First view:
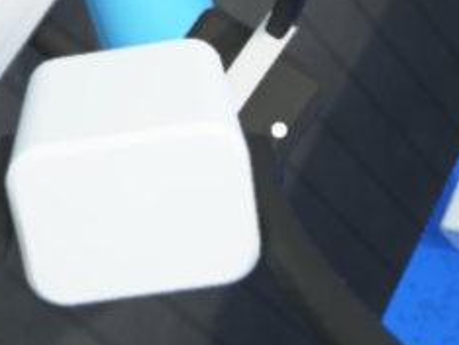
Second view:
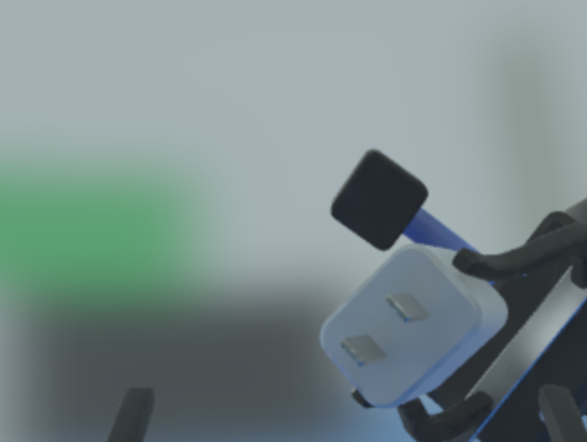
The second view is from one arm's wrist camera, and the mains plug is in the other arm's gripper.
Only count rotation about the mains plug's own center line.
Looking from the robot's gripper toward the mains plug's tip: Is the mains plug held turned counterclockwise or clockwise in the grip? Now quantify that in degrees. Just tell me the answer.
counterclockwise, 9 deg
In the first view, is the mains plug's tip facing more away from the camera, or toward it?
away
